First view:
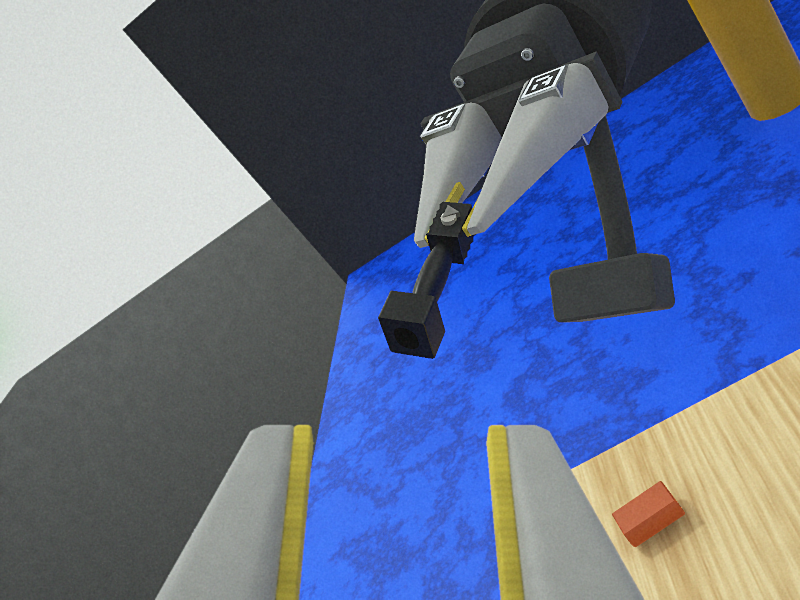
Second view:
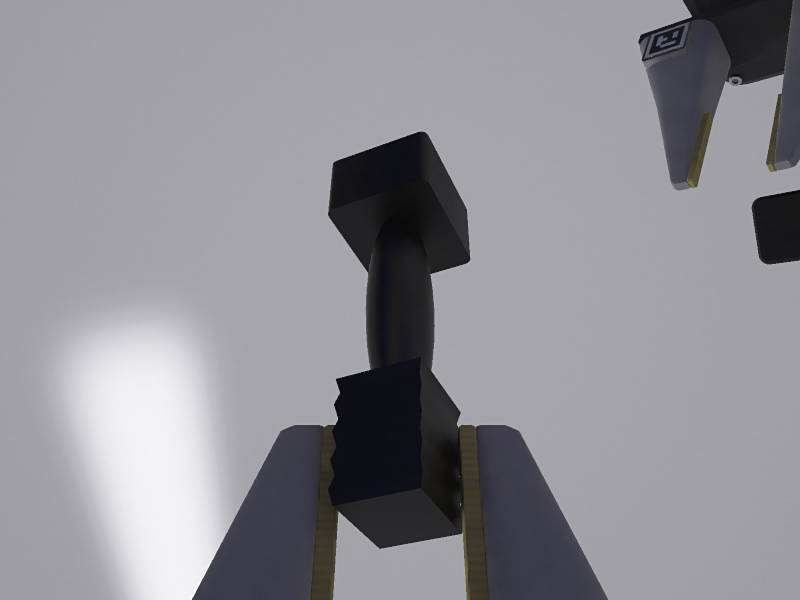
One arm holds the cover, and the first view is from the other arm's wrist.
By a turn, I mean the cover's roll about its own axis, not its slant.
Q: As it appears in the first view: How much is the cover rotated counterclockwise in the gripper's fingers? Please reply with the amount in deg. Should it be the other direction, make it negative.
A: -24.0
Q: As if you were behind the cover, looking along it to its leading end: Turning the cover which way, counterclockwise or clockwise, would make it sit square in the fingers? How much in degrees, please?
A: clockwise, 24.0 degrees
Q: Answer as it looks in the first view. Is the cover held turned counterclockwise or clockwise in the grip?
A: clockwise
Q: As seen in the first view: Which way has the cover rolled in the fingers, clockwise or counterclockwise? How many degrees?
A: clockwise, 24.0 degrees
